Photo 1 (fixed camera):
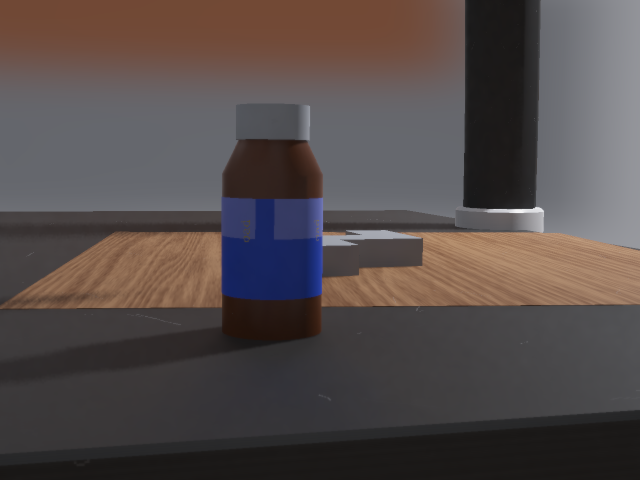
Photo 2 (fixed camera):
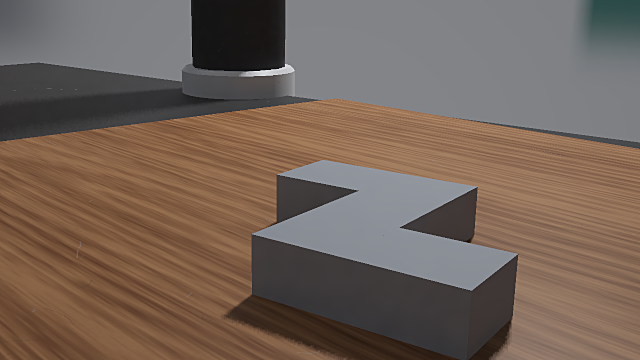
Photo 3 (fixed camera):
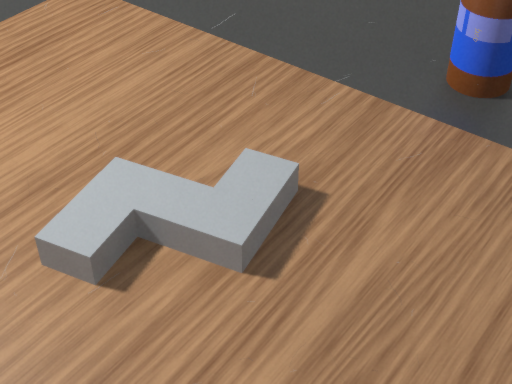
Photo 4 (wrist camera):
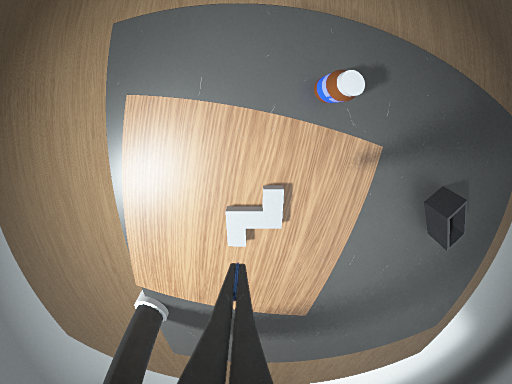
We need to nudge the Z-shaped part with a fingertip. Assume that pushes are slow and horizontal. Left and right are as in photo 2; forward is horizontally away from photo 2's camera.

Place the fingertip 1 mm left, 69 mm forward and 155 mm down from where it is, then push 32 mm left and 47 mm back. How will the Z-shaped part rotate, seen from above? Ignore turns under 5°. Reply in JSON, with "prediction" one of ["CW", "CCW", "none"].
{"prediction": "none"}
